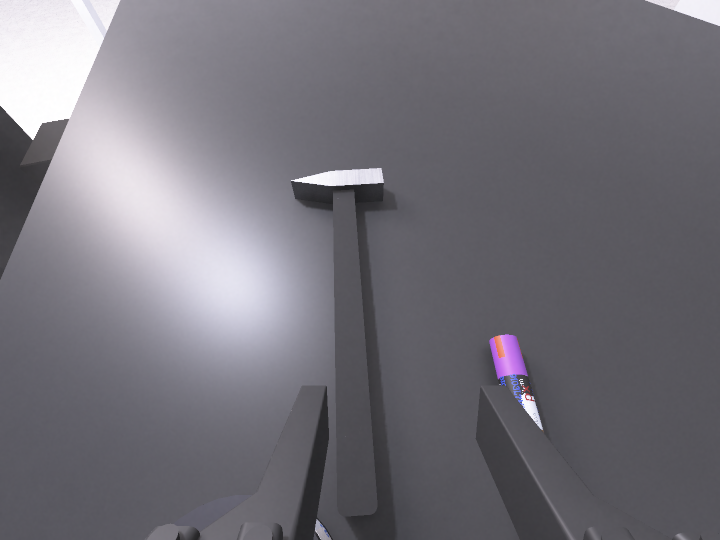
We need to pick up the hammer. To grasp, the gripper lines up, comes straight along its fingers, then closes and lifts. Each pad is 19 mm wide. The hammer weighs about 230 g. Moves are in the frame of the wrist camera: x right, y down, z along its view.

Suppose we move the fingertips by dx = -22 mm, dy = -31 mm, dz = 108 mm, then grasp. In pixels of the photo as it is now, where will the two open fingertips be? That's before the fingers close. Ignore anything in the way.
(311, 289) and (381, 288)

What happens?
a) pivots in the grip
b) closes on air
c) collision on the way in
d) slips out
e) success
a

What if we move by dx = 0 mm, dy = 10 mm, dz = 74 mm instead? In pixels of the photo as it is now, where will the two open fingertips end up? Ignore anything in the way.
(342, 368) and (425, 368)

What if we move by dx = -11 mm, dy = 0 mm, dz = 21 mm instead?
(304, 386) and (426, 387)

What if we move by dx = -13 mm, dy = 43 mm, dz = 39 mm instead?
(306, 473) and (412, 474)

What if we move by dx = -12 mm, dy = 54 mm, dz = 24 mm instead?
(301, 525) and (420, 526)
